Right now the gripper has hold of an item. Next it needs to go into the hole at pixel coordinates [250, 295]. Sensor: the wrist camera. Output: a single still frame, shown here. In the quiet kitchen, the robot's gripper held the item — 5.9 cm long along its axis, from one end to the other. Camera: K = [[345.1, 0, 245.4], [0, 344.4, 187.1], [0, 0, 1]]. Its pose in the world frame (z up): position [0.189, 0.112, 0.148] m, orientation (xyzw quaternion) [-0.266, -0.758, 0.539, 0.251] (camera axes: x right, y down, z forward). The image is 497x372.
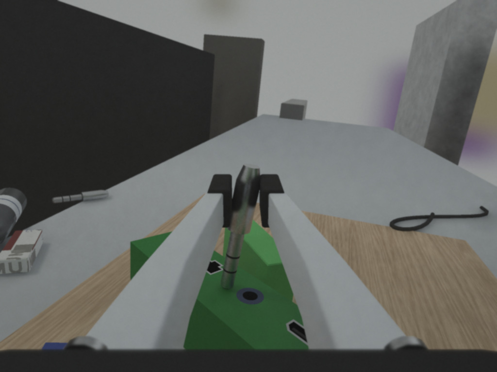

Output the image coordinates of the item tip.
(226, 286)

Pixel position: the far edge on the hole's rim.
(250, 291)

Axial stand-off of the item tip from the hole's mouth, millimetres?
0.4 mm

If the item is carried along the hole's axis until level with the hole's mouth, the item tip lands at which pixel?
(226, 287)

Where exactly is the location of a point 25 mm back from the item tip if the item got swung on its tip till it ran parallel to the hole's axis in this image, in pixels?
(230, 237)

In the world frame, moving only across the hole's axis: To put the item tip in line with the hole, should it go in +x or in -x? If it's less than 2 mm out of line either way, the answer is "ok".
-x

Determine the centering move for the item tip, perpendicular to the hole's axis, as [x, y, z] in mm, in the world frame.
[-4.6, 11.5, 0.0]

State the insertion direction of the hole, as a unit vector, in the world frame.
[0.00, 0.00, -1.00]

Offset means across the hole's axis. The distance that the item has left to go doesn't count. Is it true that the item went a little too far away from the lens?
Yes

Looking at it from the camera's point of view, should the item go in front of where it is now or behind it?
front

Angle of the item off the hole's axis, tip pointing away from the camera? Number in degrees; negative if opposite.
0

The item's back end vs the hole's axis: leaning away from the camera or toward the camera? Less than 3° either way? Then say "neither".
neither

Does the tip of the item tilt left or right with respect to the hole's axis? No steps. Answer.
Left

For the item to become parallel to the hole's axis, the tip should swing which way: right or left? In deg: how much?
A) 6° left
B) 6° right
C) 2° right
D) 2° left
B

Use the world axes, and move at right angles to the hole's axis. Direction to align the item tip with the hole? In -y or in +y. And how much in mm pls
11.5 mm +y
